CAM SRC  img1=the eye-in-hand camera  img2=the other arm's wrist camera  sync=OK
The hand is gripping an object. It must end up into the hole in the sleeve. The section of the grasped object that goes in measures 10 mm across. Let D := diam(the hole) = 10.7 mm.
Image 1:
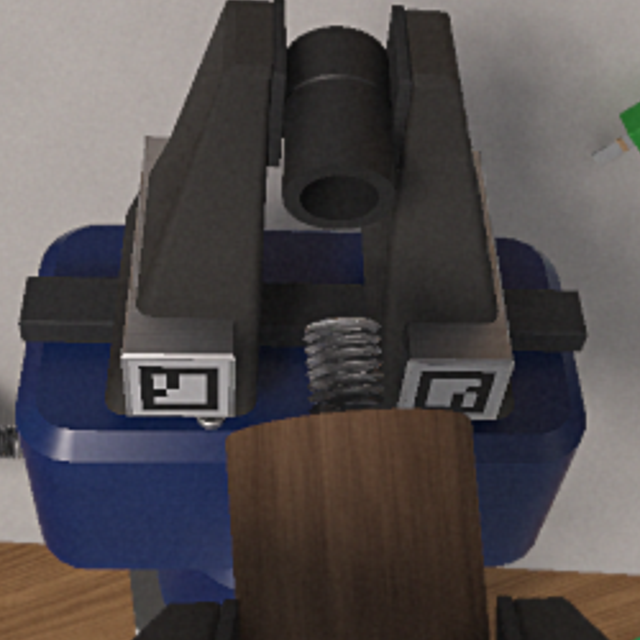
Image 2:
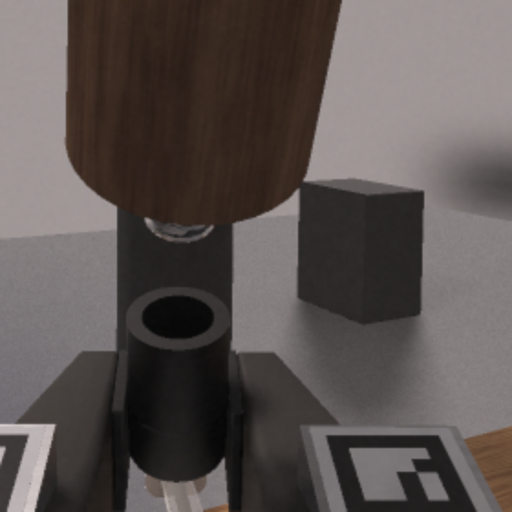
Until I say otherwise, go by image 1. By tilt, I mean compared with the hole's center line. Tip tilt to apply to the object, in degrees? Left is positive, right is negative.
-3°
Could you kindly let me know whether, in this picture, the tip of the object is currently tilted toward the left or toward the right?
The tip is tilted toward the left.
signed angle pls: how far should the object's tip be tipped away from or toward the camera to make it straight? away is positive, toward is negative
+15°
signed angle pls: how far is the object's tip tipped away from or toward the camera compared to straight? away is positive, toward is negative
-15°
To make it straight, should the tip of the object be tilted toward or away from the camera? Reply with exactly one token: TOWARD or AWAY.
AWAY
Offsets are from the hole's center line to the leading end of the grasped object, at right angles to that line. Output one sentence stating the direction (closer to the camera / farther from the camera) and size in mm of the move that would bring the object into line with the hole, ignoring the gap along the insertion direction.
Move it 3 mm closer to the camera.
